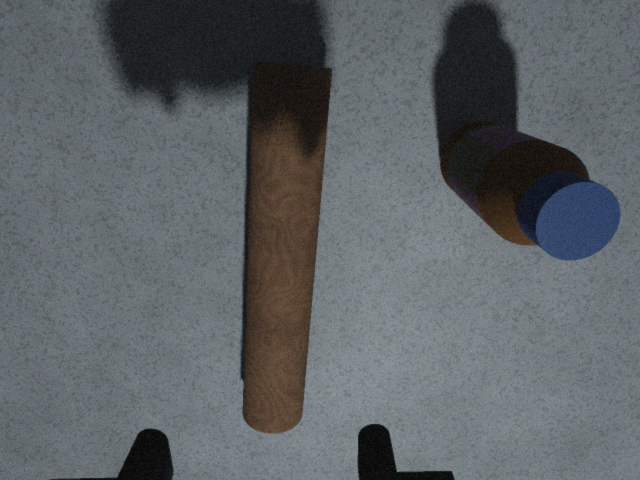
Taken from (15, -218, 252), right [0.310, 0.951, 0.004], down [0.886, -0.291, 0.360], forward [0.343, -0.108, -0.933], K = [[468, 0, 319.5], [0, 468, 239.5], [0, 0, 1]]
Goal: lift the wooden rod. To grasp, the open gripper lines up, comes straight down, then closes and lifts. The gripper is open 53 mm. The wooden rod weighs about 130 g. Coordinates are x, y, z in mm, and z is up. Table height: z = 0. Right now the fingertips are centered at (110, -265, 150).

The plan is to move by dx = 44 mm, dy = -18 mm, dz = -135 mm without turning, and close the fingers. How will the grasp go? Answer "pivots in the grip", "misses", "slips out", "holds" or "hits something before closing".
holds

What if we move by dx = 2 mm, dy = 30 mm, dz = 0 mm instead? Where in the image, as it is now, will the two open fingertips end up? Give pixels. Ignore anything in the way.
(272, 434) and (461, 430)

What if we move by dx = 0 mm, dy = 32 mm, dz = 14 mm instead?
(271, 466) and (482, 461)

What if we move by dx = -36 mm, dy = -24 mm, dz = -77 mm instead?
(136, 259) and (262, 257)

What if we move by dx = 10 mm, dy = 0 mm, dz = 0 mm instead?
(185, 477) and (366, 473)

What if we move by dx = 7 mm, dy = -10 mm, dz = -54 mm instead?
(196, 366) and (328, 363)

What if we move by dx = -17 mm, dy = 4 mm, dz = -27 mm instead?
(186, 347) and (349, 343)

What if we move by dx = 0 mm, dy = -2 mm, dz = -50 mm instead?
(205, 352) and (342, 349)

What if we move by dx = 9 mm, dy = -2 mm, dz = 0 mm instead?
(179, 476) and (360, 472)
